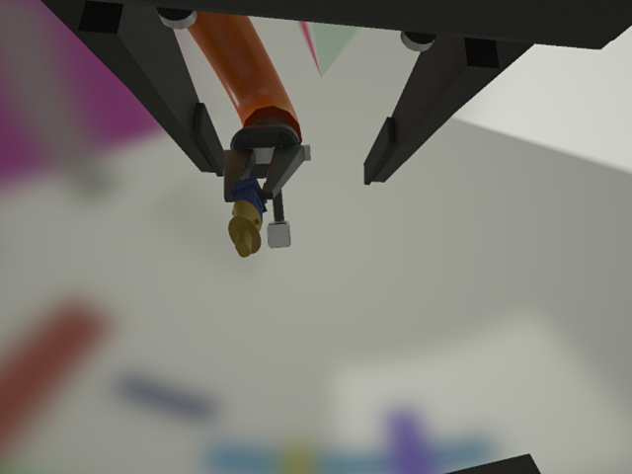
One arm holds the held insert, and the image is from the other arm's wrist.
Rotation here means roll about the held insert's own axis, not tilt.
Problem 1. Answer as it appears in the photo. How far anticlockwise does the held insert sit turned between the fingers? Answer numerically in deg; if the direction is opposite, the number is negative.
+16
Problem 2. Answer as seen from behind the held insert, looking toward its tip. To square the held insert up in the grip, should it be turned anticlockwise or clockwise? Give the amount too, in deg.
16° anticlockwise
